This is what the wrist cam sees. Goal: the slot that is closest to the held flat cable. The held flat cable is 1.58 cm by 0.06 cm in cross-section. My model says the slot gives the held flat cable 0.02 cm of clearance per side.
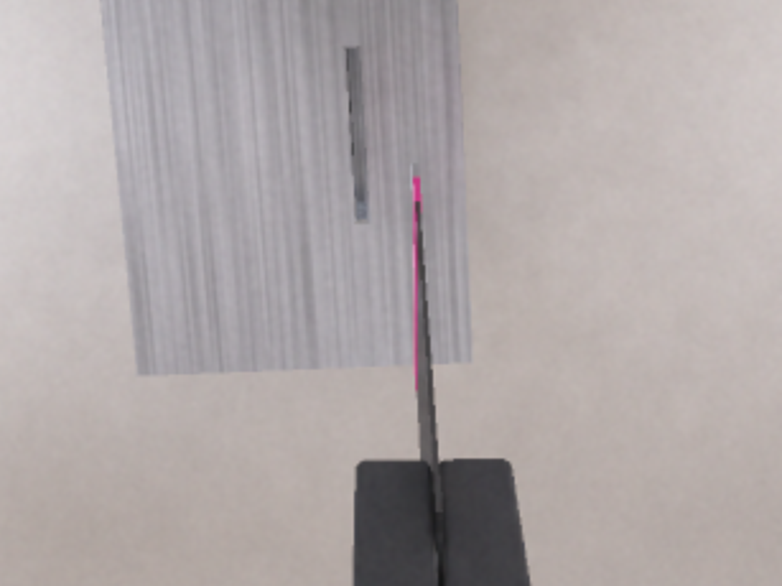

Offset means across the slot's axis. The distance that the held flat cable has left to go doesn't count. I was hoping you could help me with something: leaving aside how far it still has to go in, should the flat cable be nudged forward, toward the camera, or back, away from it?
forward

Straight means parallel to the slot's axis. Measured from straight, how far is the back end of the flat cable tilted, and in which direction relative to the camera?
6°, toward the camera

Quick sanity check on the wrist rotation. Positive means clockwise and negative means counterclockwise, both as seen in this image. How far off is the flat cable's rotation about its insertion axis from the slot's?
3°

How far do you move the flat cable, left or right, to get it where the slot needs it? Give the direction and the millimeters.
5.3 mm left

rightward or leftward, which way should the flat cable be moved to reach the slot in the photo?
leftward

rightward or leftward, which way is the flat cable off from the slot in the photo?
rightward
